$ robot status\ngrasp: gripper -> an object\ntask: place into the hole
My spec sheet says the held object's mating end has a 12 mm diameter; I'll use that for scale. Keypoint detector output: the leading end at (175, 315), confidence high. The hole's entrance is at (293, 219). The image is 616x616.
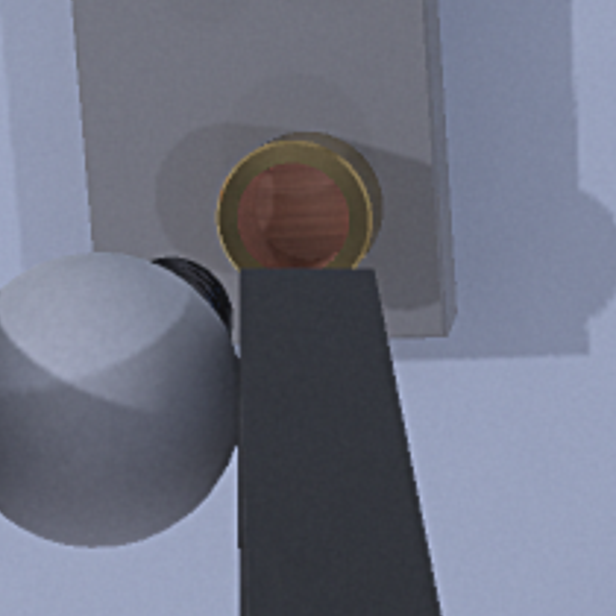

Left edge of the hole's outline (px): (237, 217)
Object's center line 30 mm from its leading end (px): (84, 412)
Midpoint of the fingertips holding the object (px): (99, 393)
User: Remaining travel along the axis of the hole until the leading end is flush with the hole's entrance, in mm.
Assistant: Can't tell exactly when looking along the axis: probably 27 to 49 mm. A side view would settle it.
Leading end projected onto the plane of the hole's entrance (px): (246, 255)
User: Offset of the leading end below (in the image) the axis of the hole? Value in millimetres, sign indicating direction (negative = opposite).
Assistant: 4.3
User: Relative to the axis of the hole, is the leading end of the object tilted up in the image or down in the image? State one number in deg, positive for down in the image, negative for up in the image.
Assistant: -4
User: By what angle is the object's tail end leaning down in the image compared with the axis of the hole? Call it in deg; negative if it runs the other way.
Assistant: 4
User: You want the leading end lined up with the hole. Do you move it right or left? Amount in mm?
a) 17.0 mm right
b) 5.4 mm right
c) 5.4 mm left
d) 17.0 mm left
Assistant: b
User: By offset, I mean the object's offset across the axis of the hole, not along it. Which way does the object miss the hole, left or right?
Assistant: left
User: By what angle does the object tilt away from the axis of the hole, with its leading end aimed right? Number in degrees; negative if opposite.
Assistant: 1
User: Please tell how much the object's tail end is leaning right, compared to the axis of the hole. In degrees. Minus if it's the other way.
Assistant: -1
